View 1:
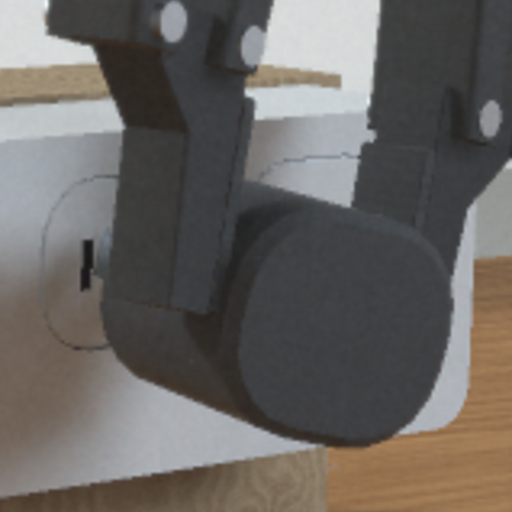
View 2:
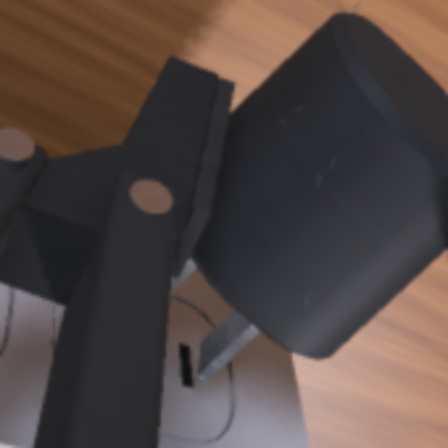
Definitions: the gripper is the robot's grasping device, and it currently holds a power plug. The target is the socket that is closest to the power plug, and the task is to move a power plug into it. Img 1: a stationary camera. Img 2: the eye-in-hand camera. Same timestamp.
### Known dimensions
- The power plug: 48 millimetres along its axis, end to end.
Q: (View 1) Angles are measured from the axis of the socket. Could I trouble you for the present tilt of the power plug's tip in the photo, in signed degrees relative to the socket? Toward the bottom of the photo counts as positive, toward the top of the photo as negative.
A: -4°
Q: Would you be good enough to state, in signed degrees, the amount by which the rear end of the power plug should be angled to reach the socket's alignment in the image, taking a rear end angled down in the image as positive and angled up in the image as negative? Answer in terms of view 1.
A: -4°
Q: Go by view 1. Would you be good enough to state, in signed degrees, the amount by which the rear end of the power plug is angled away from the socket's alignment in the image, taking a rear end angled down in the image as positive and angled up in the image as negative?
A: +4°
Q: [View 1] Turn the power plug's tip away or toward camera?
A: toward
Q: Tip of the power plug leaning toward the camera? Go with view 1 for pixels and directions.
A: No
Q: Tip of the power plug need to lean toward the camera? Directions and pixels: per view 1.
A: Yes
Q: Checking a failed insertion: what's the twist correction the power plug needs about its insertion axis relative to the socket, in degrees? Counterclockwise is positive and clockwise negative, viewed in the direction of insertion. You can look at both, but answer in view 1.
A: 14°
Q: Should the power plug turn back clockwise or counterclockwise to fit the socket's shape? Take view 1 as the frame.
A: counterclockwise
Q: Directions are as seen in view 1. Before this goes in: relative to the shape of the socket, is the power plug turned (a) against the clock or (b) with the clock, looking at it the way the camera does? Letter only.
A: b
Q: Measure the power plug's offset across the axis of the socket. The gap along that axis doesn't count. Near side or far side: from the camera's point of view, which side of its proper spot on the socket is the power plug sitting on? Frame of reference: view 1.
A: Near side
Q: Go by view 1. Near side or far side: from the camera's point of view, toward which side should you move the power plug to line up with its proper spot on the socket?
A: Far side
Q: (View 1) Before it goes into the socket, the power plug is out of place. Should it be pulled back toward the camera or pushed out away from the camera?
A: Pushed out
